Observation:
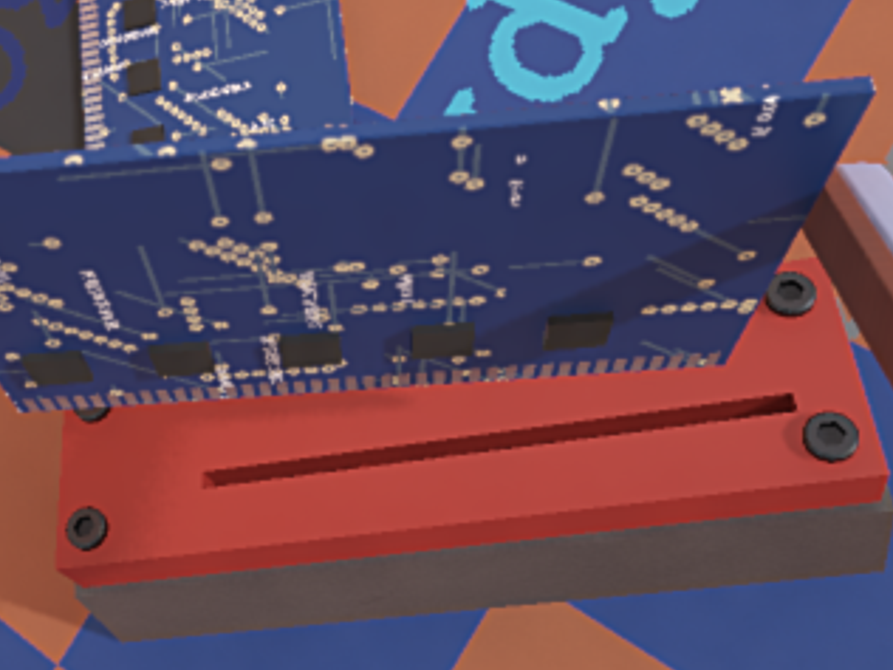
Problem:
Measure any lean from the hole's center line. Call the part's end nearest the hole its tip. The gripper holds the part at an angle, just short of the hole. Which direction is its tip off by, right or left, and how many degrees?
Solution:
Left, 10 degrees

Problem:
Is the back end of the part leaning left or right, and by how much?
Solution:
Right, 10°

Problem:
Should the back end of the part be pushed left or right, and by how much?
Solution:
Left, 10°

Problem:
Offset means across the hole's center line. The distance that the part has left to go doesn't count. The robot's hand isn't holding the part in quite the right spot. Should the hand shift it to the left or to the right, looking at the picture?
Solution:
It should shift it to the right.

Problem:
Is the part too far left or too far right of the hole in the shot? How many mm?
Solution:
Left, 10.1 mm

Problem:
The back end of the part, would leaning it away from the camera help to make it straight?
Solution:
Yes

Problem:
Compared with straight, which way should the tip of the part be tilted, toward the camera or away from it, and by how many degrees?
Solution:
Toward the camera, 5°

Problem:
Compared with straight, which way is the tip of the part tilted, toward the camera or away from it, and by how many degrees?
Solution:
Away from the camera, 5°

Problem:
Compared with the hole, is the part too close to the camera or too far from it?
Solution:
Too close

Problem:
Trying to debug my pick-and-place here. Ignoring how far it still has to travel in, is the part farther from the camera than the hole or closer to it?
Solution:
Closer

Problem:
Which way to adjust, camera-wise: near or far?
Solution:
Far.
